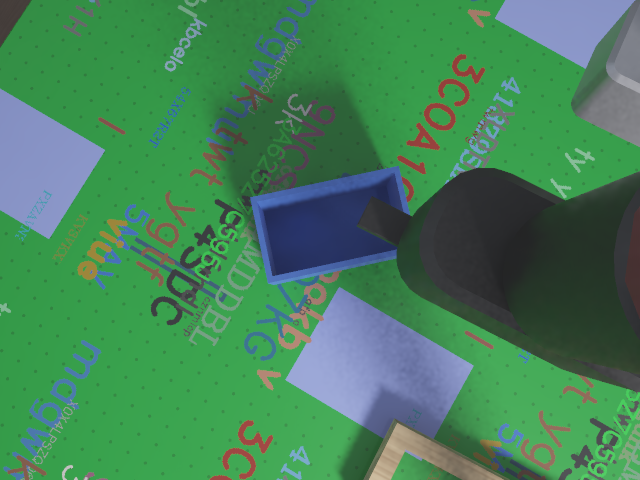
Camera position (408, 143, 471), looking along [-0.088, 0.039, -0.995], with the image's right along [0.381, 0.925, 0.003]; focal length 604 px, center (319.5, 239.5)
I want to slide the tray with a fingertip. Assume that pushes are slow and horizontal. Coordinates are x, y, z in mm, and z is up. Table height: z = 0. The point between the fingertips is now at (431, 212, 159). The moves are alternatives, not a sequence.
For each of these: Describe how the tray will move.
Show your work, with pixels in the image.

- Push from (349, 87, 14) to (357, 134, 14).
Center of mass: (332, 229)
Path: (220, 254) to (282, 241)
The line of the push goes through the center of mass.
That leaves almost no lever to turn it.
Answer: It slides along with almost no turn.

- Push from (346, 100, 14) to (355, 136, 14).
Center of mass: (332, 229)
Path: (234, 244) to (283, 237)
The line of the push goes through the center of mass.
That leaves almost no lever to turn it.
Answer: It slides along with almost no turn.
